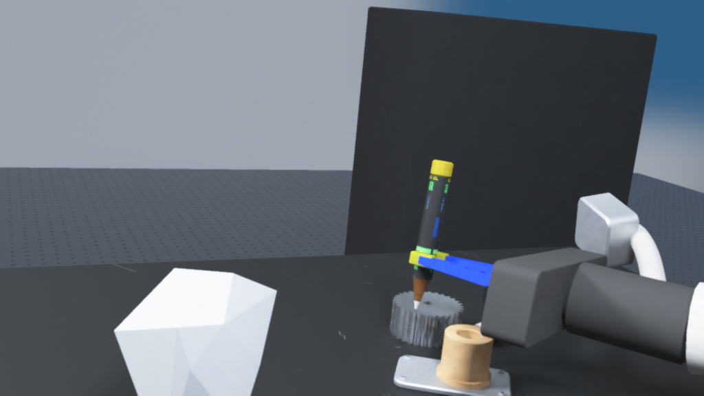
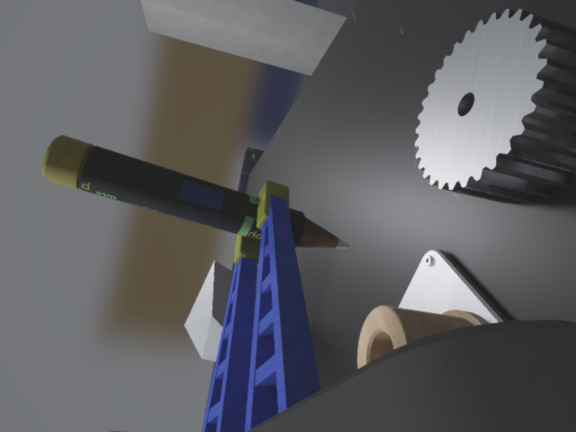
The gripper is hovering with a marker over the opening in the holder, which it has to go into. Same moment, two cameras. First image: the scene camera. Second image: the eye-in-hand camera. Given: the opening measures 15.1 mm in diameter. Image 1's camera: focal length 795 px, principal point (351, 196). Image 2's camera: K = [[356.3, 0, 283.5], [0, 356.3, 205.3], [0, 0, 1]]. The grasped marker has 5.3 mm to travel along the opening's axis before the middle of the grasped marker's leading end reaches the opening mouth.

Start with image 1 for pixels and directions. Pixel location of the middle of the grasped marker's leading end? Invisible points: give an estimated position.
(415, 308)

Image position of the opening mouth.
(469, 333)

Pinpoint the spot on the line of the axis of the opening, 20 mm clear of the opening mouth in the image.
(473, 303)

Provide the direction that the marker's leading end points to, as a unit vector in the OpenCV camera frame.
[-0.17, 0.98, 0.09]

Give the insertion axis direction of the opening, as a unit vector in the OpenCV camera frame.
[-0.09, 0.97, 0.23]

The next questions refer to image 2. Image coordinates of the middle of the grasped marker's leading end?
(348, 246)

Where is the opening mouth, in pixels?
(379, 358)

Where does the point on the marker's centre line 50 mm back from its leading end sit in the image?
(212, 205)

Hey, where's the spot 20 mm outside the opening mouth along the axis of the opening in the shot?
(313, 350)

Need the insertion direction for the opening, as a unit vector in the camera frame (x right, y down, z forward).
[0.96, 0.19, 0.19]

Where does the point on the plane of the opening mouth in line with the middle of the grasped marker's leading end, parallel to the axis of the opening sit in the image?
(361, 248)

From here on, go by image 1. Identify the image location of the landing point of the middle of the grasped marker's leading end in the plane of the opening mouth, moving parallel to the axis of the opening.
(414, 316)

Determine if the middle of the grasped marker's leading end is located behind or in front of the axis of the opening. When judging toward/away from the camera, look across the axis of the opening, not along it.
Behind

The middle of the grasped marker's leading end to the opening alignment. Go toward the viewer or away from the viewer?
Toward

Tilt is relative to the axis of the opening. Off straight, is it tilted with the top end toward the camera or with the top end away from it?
Top away

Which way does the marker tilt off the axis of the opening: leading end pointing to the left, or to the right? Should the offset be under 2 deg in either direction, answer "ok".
Left

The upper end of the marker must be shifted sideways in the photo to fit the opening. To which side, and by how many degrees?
Left, 3°
